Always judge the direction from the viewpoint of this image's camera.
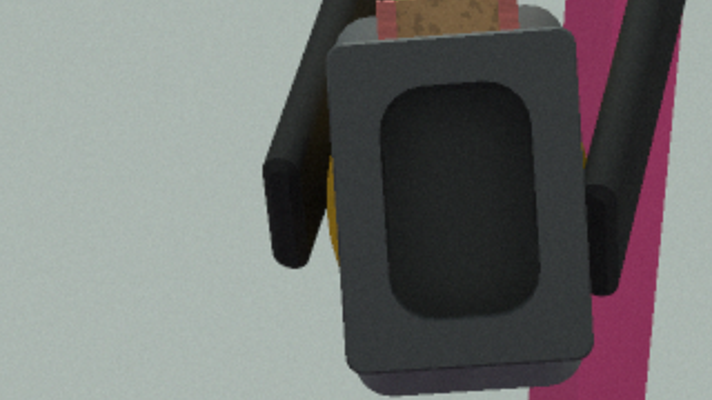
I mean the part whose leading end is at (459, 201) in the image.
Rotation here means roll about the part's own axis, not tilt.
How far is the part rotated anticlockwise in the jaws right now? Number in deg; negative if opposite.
8.9
